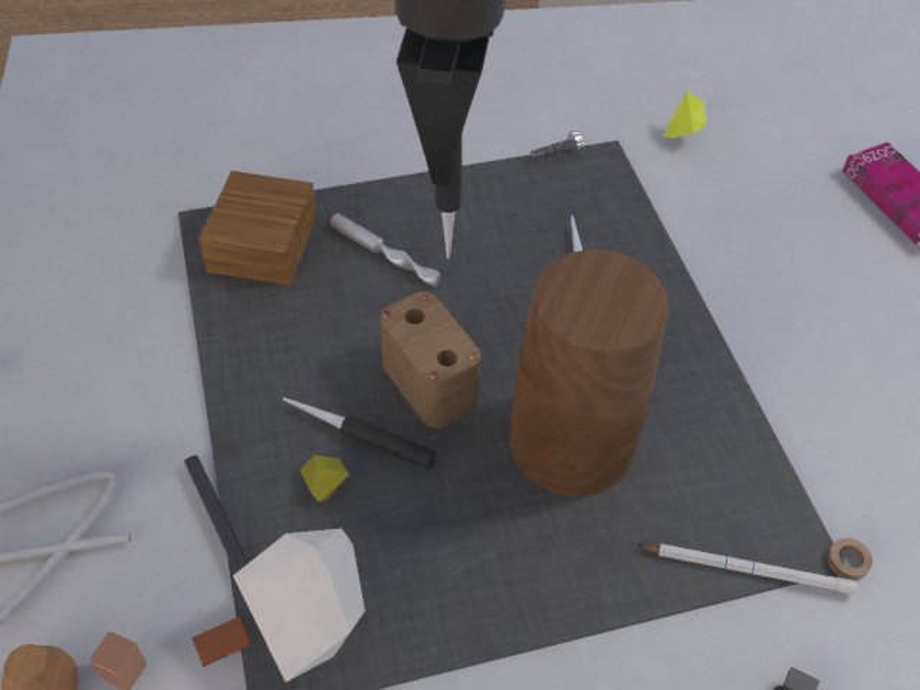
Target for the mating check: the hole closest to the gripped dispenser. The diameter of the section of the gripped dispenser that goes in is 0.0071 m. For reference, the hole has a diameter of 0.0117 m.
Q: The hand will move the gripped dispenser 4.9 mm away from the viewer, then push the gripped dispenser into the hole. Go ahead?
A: Not yet. That move goes the wrong way. Tilt the gripped dispenser's back end 5 degrees away from the viewer, pivoting on its tip. Move the gripped dispenser 4.9 mm toward the viewer. Then slide it straight in.
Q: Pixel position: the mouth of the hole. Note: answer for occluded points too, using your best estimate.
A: (447, 358)
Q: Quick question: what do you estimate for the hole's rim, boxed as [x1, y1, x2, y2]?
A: [436, 349, 457, 366]
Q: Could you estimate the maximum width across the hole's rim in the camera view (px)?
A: 21 px
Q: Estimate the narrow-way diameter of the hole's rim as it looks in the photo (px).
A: 16 px
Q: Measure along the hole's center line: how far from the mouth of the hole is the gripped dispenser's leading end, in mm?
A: 77.7 mm
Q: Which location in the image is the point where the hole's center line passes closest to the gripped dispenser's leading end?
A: (449, 264)
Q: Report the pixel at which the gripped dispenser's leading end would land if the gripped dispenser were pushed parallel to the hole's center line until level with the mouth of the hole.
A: (445, 351)
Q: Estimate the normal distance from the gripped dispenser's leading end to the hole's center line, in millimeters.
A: 5.0 mm
